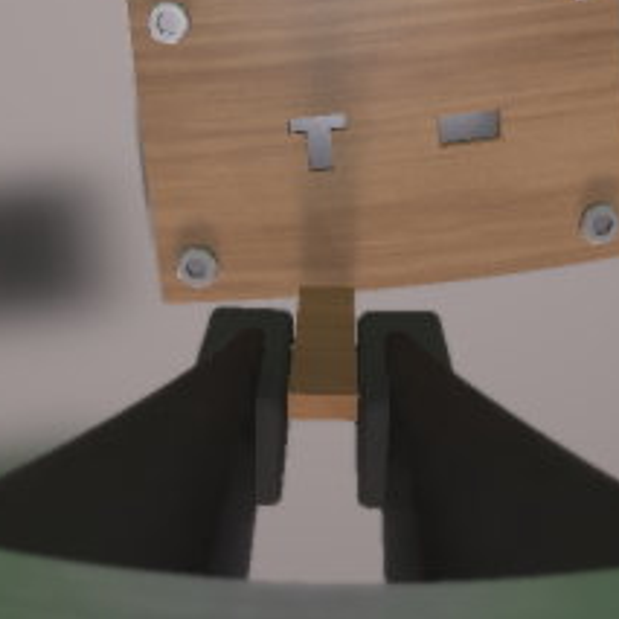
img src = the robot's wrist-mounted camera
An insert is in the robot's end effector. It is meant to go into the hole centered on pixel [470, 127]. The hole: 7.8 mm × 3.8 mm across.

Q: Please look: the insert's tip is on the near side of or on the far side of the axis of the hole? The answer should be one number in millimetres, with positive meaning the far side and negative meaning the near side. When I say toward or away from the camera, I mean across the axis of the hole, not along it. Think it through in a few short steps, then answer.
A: Tip at (326, 297), hole at (470, 127)
Gap along the axis ≈ 1.3 mm
Pushed straight in, it lands at (327, 293)
Its miss has a component of 139.2 px to the far side
Scale that way ≈ 7.27 px/mm
Offset = 139.2 / 7.27 = 19.1 mm
Answer: 19.1

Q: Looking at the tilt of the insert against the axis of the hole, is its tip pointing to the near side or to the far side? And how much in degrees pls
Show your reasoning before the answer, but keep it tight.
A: If it were straight, the insert would be seen about 20° from end-on
It's seen about 23° from end-on
Its rear end leans 23 - 20 = 3° to the far side, so its tip points to the near side
Answer: 3° to the near side

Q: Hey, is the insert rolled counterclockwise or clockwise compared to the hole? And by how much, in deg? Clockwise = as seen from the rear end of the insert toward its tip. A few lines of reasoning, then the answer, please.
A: Across its tip, its midline runs from (299, 296) to (353, 297)
Matched to the hole, that would run from (299, 299) to (353, 294)
So it's rolled about 7° clockwise
Answer: 7° clockwise

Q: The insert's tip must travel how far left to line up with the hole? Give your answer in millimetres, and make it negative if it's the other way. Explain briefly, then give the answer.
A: Tip at (326, 297), hole at (470, 127)
Gap along the axis ≈ 1.3 mm
Pushed straight in, it lands at (327, 293)
Its miss has a component of 169.8 px left
Scale that way ≈ 7.7 px/mm
Offset = 169.8 / 7.7 = 22.1 mm
Answer: -22.1

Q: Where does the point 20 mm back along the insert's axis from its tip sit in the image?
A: (324, 364)

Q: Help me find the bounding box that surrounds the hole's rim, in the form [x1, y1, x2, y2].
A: [439, 109, 500, 145]

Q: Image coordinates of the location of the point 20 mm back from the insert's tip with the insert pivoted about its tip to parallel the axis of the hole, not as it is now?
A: (320, 357)
